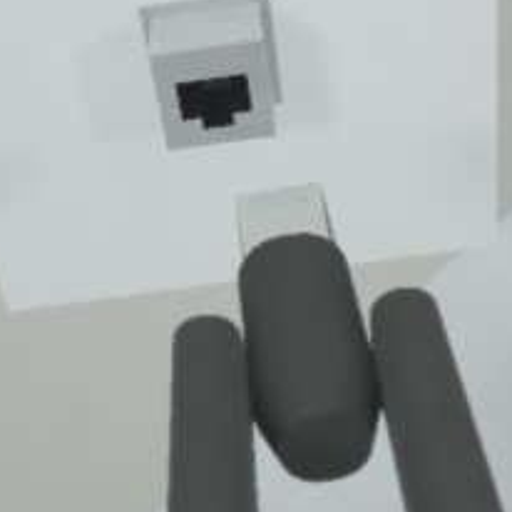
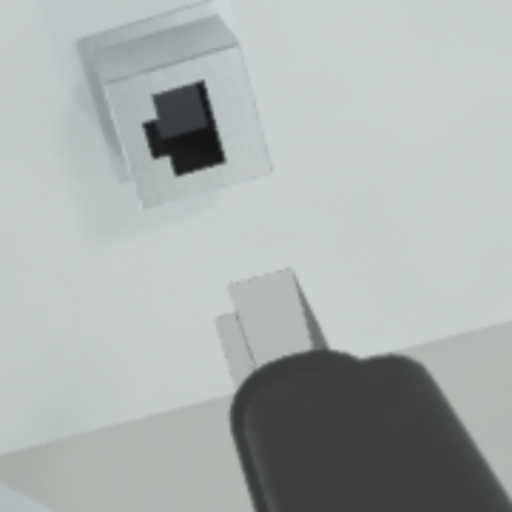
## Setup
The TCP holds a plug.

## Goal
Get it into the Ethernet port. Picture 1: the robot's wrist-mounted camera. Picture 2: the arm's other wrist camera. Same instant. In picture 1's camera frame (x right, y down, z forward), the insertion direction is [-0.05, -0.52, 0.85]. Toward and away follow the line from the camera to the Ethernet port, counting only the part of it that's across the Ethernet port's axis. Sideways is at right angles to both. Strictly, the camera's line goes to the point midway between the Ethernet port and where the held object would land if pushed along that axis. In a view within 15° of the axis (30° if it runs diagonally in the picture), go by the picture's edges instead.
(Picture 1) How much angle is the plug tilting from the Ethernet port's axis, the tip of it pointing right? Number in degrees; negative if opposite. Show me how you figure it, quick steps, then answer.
Tip at [280, 208]
30 mm back along its center line: [309, 363]
If it were straight, that would be at [299, 361]
The difference has a component of 10.3 px right
At about 9.21 px/mm, that's 10.3 / 9.21 = 1.1 mm
Its back end leans asin(1.1 / 30) = 2° that way, so its tip points left
So: -2

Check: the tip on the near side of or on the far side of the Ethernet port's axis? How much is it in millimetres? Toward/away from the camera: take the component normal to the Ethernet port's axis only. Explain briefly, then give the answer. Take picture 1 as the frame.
Picture 1: tip at [280, 208], Ethernet port at [214, 97]
Picture 2: tip at [271, 323], Ethernet port at [189, 129]
Let g be the gap along the axis, d the offset away from picture 1's camera, and s the offset to the right in picture 1
s ≈ 8.6 mm
In picture 1 it looks 15.0 mm out along the axis: 0.45 g + 0.89 d - 0.05 s = 15.0
In picture 2 it looks -1.0 mm across the axis (right is positive): -0.97 d - 0.23 s = -1.0
Solving: g = 36.3 mm, d = -1.0 mm
So: near side, 1.0 mm

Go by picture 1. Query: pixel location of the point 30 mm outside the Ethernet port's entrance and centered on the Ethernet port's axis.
[216, 193]

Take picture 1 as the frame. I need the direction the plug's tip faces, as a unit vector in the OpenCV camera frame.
[-0.09, -0.54, 0.84]

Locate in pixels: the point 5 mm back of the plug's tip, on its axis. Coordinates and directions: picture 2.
[282, 350]

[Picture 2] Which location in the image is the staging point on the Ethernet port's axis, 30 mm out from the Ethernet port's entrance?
[234, 223]

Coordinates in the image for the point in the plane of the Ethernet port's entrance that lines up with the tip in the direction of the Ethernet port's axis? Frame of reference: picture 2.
[208, 187]

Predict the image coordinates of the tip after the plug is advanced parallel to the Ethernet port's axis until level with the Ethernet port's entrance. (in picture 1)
[265, 88]
